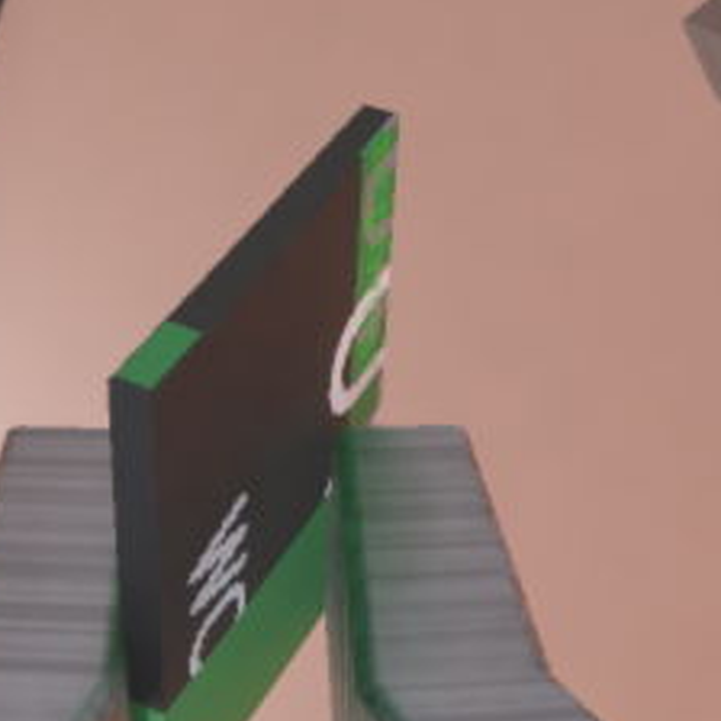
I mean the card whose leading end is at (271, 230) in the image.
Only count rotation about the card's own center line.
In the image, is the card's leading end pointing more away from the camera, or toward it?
Toward

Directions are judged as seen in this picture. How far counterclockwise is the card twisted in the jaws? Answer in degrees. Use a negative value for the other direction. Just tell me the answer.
-29

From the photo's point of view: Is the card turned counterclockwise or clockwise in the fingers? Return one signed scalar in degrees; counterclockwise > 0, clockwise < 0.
-29
